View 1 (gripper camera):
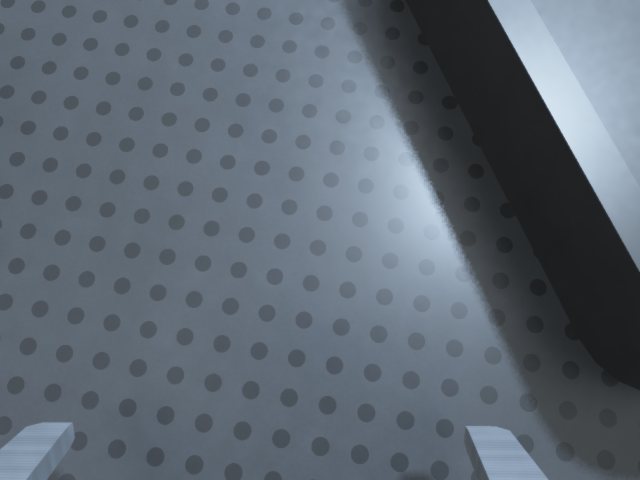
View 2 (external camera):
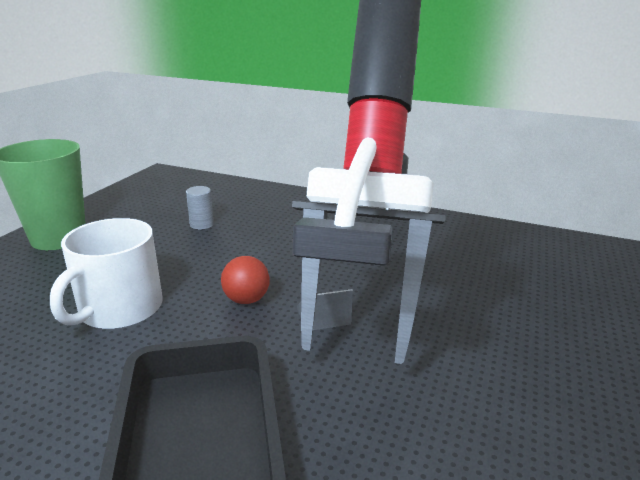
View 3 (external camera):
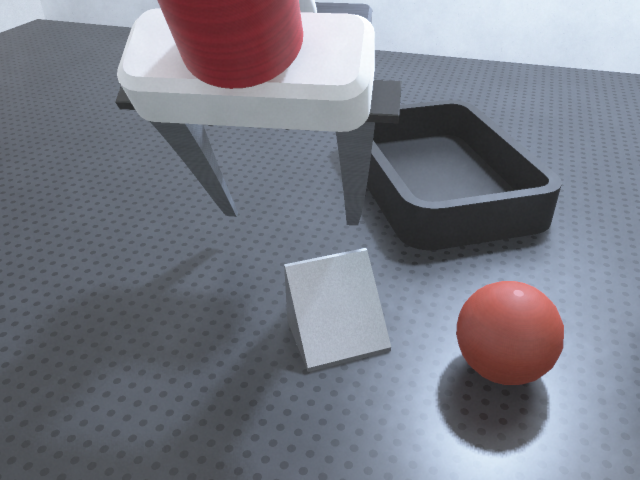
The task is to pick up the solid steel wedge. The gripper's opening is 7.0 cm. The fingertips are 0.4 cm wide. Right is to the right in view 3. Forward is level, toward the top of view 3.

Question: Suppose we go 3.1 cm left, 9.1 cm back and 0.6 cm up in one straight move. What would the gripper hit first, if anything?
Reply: The solid steel wedge
